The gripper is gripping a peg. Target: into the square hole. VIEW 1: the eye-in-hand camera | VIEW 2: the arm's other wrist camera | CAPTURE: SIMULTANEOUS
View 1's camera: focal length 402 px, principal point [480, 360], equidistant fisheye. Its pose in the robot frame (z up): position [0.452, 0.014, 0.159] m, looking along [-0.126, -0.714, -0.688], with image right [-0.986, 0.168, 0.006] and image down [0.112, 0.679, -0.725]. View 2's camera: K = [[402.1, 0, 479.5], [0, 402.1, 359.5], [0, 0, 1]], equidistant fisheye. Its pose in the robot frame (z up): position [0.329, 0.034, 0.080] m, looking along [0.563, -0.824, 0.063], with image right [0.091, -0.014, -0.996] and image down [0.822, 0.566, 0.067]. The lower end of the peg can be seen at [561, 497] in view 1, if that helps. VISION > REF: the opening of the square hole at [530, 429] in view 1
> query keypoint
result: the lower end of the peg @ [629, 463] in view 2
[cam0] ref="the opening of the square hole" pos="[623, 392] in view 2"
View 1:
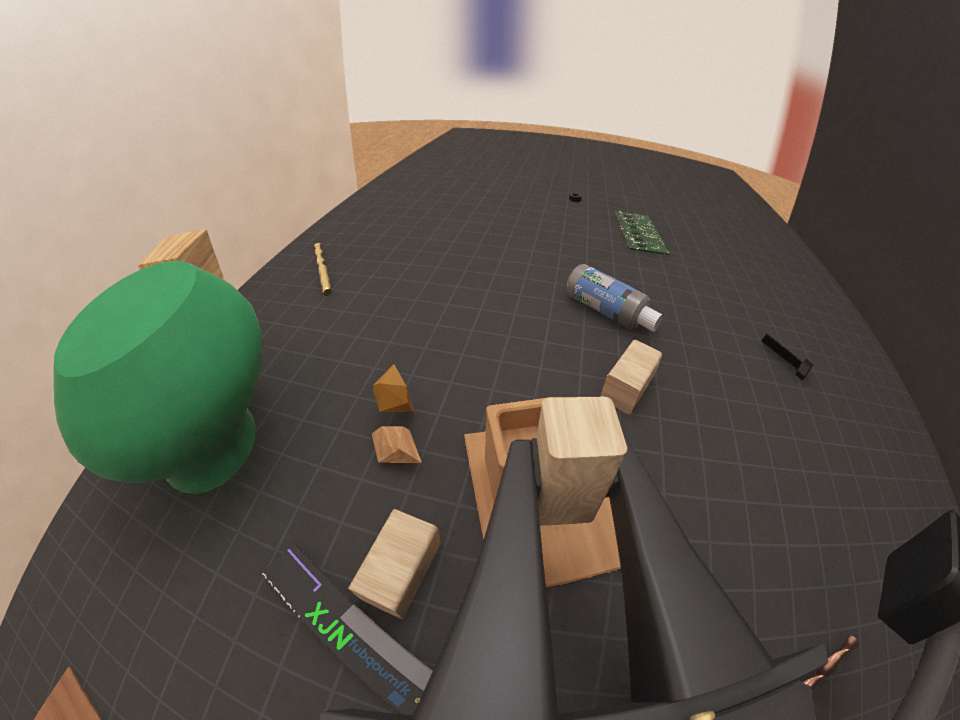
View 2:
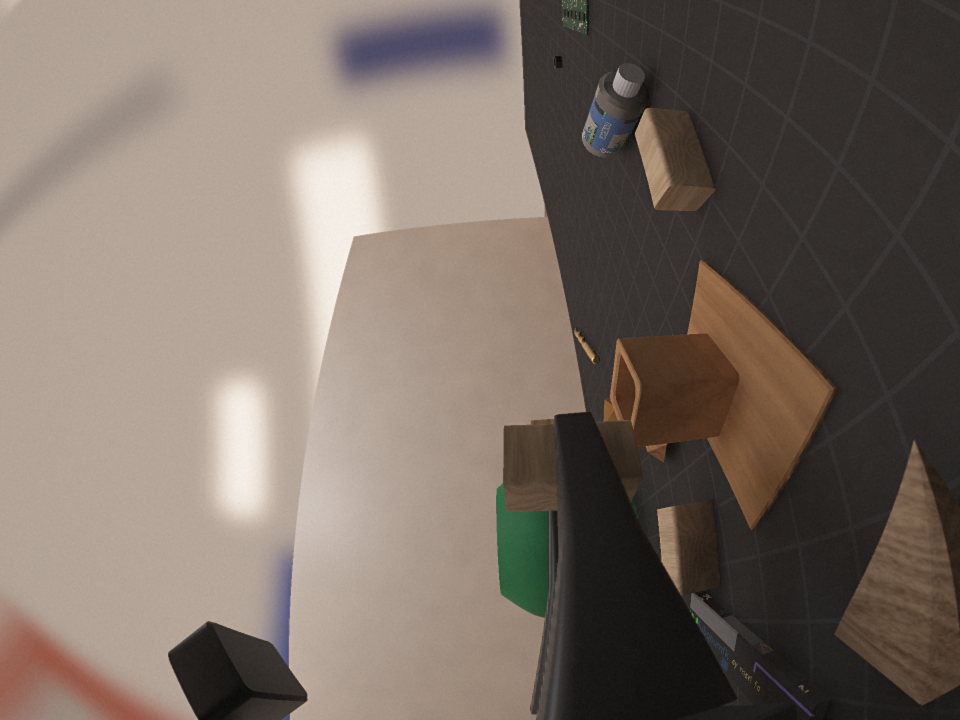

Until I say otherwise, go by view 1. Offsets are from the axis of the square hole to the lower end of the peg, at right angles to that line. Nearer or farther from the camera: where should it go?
farther
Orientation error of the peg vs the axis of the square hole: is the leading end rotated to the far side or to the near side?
near side
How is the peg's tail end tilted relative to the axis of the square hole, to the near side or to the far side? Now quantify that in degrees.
3 degrees to the far side
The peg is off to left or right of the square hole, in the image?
Right
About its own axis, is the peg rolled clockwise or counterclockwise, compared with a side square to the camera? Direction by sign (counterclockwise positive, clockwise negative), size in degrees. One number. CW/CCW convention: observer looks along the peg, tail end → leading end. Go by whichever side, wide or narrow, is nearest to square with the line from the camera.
23
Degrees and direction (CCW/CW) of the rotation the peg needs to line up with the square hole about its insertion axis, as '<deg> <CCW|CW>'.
9 CCW
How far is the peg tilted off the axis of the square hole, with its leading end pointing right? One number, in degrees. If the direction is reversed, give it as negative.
1
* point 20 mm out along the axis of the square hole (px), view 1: [535, 393]
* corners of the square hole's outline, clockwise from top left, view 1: [496, 411], [549, 404], [565, 447], [508, 457]
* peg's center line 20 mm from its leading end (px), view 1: [572, 461]
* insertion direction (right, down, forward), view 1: [-0.01, 0.73, 0.69]
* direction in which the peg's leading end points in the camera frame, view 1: [0.00, 0.76, 0.65]
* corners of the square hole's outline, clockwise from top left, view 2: [618, 350], [635, 387], [626, 435], [612, 396]
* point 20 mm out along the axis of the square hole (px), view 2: [567, 397]
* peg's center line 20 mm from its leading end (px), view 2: [561, 467]
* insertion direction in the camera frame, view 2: [1.00, -0.07, -0.06]
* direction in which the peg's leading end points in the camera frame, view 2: [0.99, -0.04, -0.10]
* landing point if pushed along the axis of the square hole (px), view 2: [651, 460]
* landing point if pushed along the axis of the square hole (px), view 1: [557, 506]
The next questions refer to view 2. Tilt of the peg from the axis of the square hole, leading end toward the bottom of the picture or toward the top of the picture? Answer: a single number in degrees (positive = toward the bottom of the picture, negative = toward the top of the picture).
2
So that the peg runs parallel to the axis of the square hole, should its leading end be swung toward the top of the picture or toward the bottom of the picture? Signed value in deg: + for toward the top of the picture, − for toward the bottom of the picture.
2
